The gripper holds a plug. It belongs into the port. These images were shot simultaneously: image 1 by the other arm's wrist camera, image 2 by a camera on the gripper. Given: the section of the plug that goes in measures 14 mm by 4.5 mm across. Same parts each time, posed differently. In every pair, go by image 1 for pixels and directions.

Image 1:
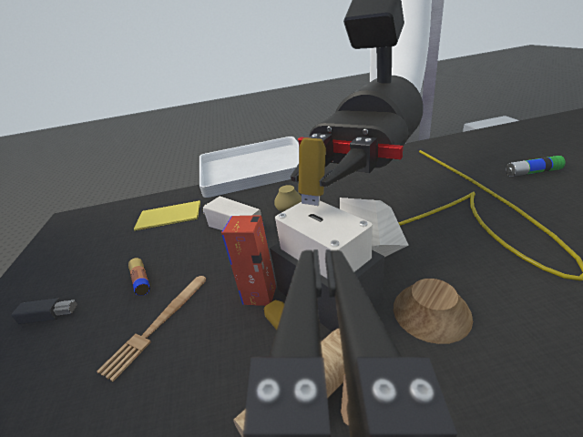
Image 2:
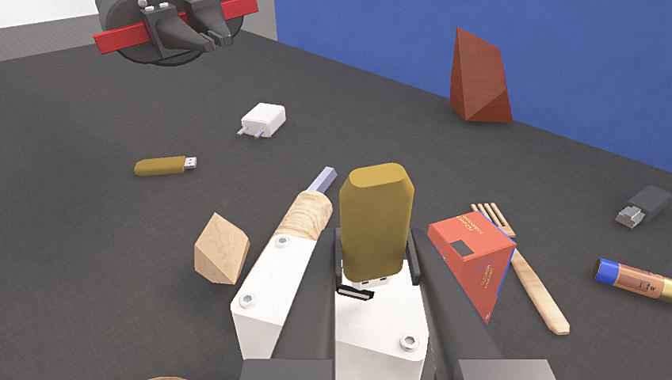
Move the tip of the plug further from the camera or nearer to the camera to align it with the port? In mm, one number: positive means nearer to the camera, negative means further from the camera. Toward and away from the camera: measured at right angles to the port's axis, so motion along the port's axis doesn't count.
6
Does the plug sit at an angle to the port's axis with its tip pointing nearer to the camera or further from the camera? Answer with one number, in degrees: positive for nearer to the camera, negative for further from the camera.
7

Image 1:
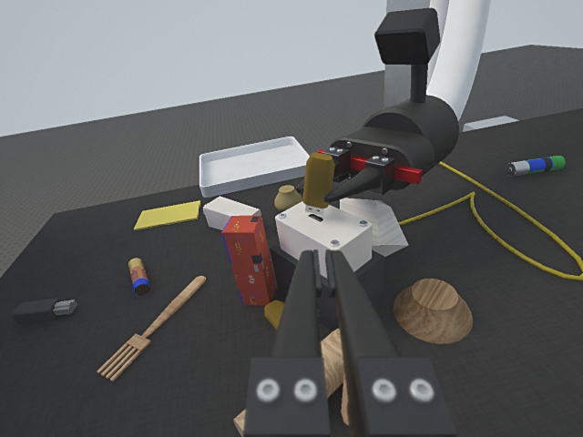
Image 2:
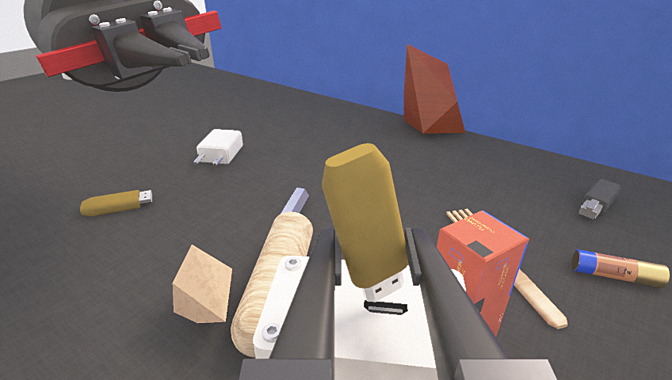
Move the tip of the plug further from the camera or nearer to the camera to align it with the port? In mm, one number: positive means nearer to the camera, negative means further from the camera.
-1
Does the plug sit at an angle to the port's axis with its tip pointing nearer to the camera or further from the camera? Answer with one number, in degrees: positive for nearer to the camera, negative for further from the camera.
-11

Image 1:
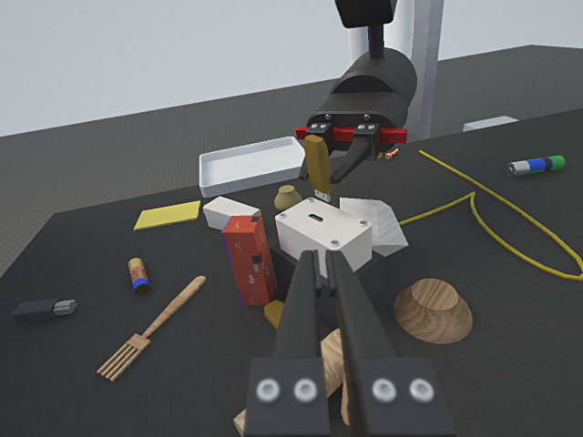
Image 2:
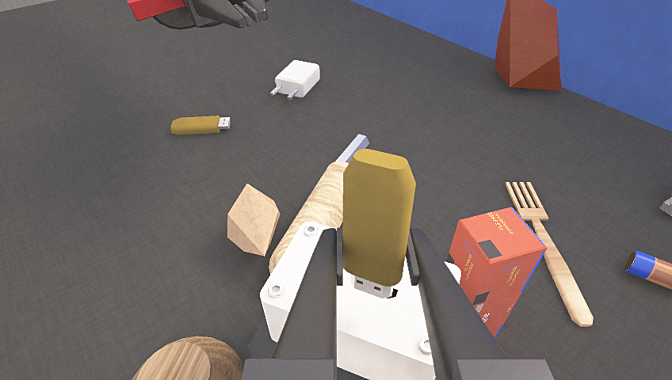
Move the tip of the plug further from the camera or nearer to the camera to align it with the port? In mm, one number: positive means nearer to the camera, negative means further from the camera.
6
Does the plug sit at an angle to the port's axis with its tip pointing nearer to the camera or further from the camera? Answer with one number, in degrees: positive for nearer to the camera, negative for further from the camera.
-7

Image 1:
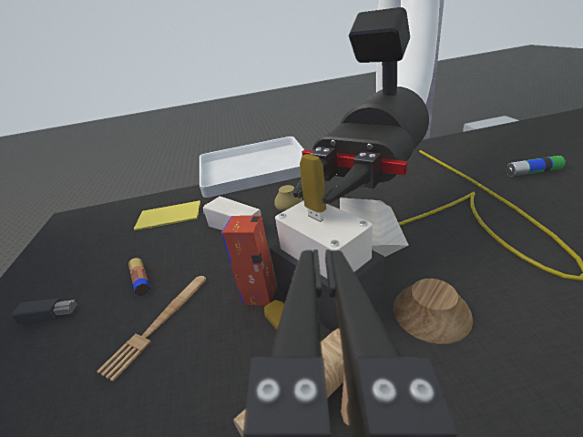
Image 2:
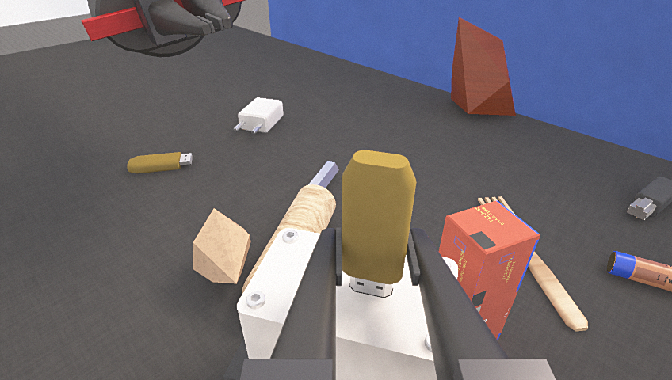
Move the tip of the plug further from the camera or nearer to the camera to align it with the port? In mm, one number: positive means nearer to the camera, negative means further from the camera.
0
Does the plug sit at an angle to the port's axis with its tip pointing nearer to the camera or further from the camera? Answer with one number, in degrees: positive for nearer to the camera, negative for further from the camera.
0

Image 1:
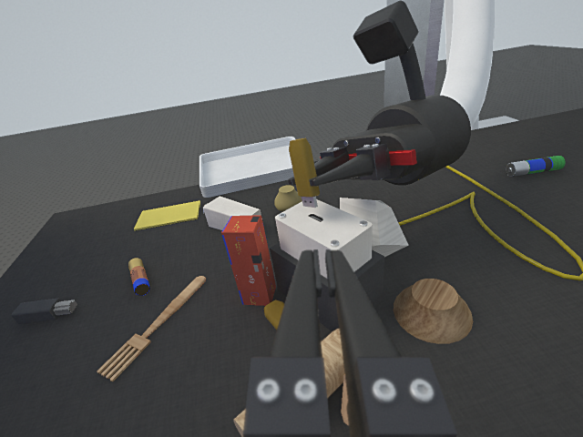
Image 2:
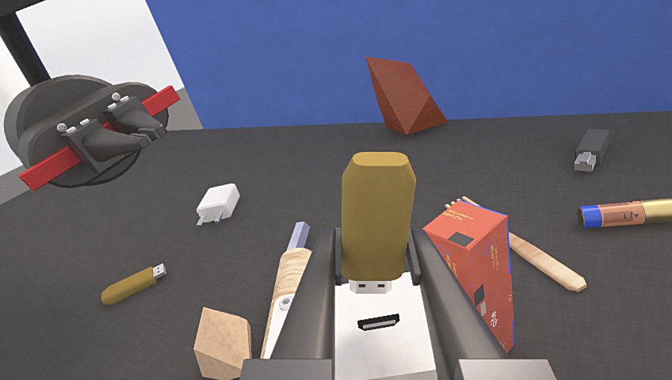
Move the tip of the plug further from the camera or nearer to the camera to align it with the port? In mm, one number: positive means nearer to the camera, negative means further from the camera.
-2
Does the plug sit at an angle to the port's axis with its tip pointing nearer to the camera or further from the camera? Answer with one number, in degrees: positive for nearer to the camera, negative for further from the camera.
15
